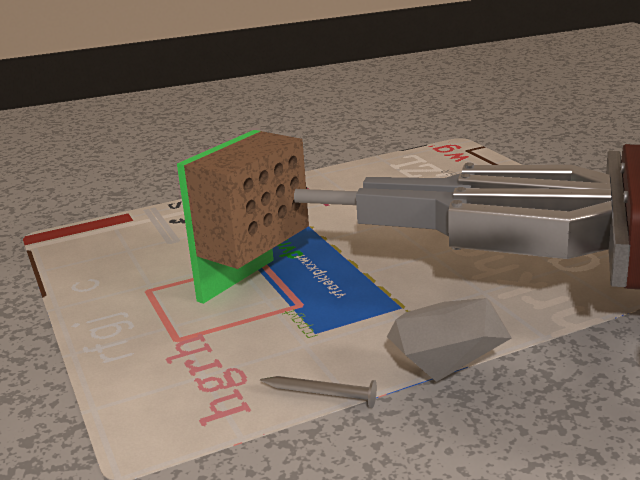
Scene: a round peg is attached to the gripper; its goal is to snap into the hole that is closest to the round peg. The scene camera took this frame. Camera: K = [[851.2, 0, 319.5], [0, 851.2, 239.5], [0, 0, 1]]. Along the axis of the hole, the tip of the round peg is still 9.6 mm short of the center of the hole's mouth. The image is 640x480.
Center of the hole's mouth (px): (280, 191)
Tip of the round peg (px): (296, 195)
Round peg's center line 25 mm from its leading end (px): (345, 197)
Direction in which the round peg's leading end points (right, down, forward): [-0.96, -0.06, 0.27]
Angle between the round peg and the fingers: 0°
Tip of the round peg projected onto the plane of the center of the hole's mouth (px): (281, 192)
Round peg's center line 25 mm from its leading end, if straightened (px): (337, 205)

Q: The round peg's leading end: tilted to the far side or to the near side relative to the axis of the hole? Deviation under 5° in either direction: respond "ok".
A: Near side

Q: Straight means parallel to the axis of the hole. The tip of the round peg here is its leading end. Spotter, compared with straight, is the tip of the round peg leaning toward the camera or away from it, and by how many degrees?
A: Toward the camera, 19°

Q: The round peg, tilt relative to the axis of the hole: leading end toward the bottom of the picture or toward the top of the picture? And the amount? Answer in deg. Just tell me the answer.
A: Down, 10°

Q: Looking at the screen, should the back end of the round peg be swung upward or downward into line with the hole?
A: downward

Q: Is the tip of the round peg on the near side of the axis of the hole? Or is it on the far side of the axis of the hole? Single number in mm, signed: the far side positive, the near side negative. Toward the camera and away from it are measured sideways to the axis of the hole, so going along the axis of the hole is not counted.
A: 0.6
